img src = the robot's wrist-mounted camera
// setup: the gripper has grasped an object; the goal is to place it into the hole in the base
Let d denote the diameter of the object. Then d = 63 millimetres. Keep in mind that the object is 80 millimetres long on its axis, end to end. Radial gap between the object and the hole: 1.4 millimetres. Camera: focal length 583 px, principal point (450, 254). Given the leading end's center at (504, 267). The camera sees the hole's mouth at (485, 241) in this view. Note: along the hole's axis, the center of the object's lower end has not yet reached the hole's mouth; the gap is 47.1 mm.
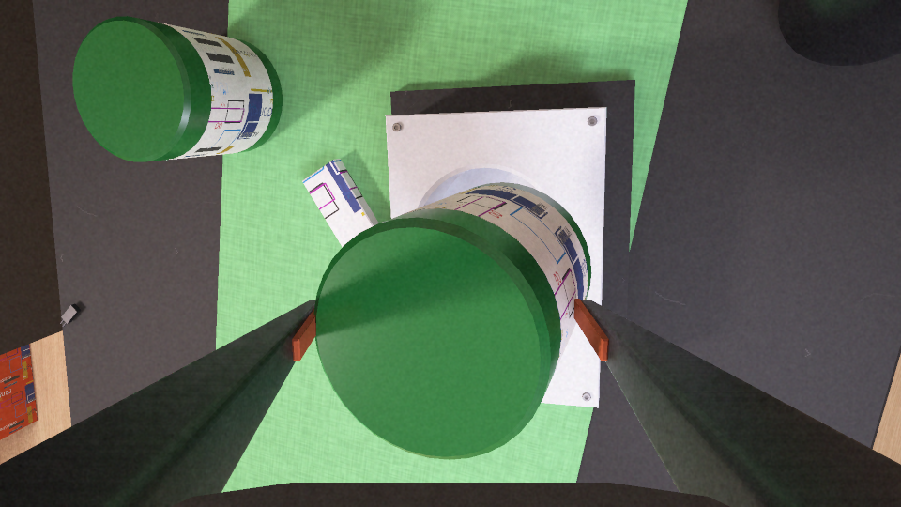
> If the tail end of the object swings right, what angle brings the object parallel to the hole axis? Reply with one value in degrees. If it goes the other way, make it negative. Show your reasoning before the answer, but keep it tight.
Leading end at (504, 267)
50 mm back along its center line: (460, 308)
If it were straight, that would be at (475, 309)
The difference has a component of 15.5 px left
At about 3.38 px/mm, that's 15.5 / 3.38 = 4.6 mm
Its tail end leans asin(4.6 / 50) = 5° that way, so its leading end points right
Answer: +5
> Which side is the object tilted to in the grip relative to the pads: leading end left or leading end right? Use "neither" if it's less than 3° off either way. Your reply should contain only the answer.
Right
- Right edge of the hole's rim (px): (558, 245)
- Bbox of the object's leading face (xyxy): [431, 188, 585, 342]
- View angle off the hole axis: 16°
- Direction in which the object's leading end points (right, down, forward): [0.34, -0.22, 0.91]
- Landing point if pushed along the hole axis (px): (522, 241)
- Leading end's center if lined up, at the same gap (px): (460, 266)
